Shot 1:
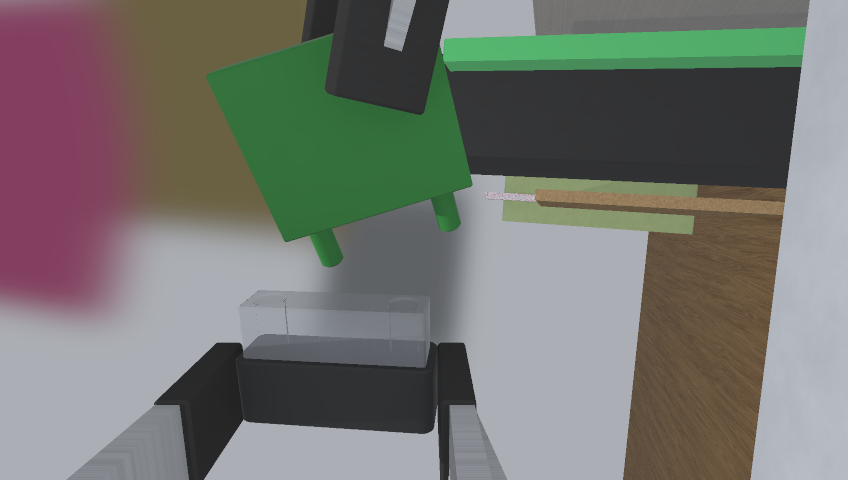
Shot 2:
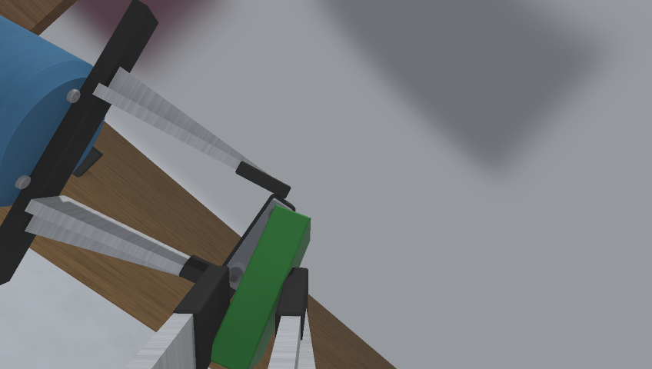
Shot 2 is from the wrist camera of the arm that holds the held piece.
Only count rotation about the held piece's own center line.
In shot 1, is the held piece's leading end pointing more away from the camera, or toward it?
away

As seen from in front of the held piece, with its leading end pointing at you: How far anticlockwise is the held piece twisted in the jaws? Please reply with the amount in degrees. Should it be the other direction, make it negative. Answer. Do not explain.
19.7

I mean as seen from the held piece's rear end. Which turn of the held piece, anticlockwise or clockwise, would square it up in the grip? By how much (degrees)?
anticlockwise, 19.7 deg
